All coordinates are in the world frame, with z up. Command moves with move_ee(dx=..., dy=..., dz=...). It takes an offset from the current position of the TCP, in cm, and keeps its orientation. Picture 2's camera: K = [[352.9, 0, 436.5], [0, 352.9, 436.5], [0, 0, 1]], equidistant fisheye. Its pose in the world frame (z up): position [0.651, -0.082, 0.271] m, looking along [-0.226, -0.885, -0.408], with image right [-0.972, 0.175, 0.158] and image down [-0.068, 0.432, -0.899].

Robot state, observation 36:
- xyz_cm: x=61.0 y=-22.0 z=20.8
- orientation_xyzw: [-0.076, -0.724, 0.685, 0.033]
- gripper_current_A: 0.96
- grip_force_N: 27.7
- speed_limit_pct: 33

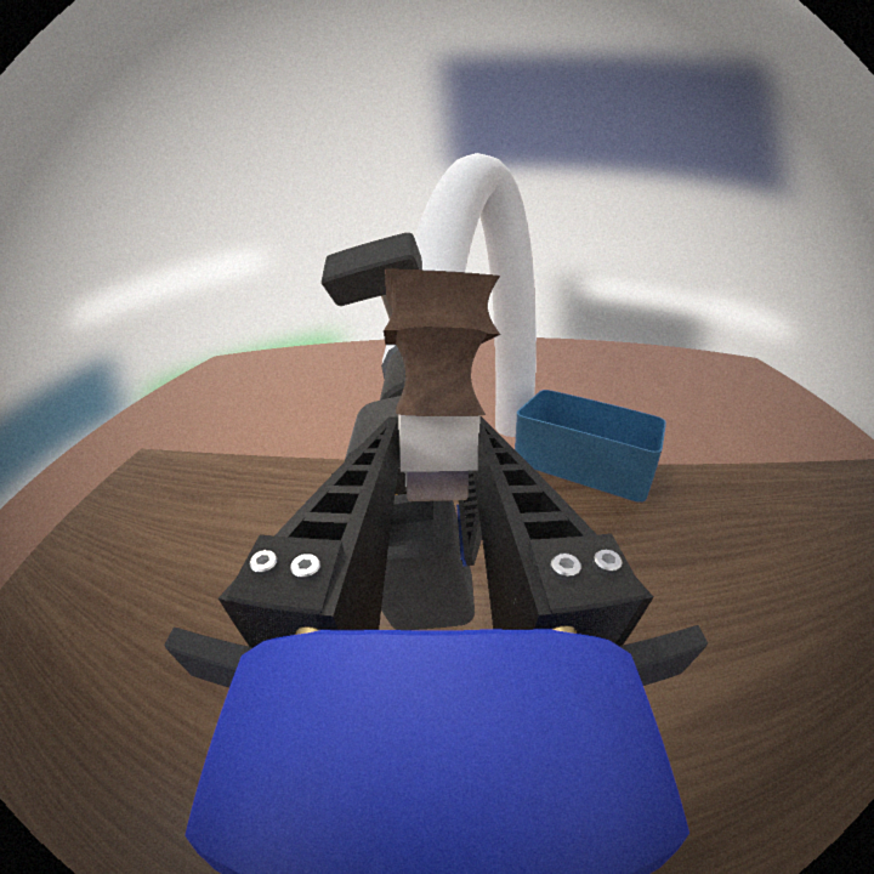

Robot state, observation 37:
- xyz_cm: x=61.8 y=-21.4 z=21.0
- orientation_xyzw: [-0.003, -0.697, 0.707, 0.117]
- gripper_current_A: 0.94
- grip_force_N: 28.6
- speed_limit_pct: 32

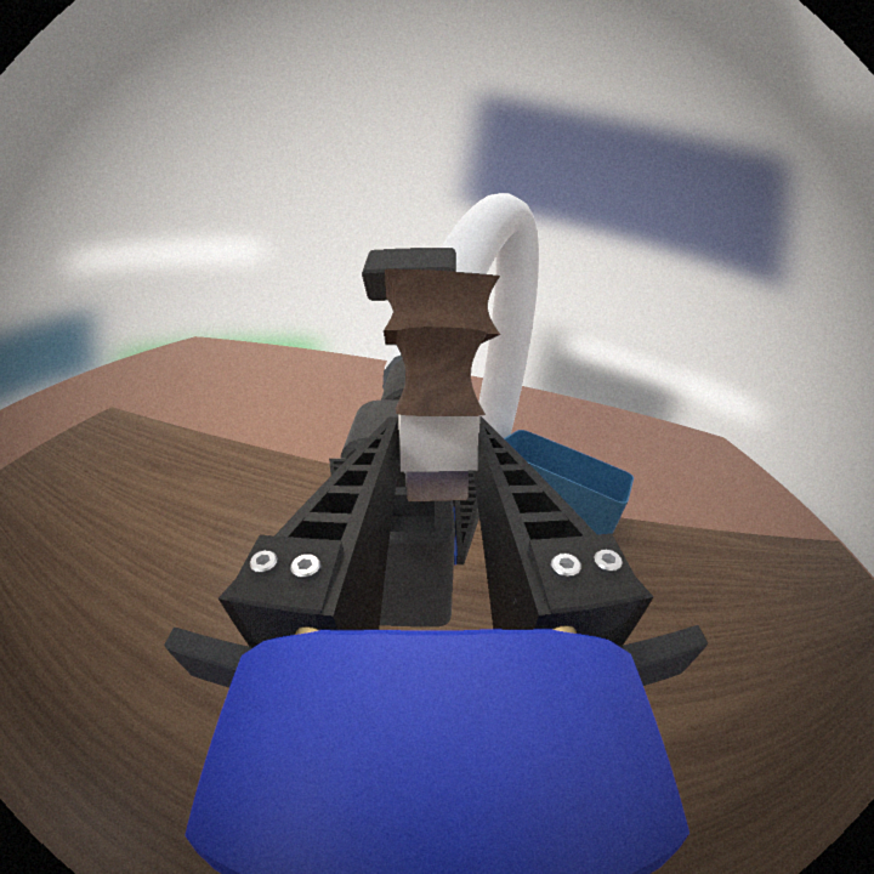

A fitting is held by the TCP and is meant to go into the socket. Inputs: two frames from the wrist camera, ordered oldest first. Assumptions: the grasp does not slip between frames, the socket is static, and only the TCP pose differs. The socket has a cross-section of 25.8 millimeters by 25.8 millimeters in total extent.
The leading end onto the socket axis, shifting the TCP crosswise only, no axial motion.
move_ee(dx=1.2, dy=-0.2, dz=-0.2)
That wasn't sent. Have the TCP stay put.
move_ee(dx=0.0, dy=0.0, dz=0.0)
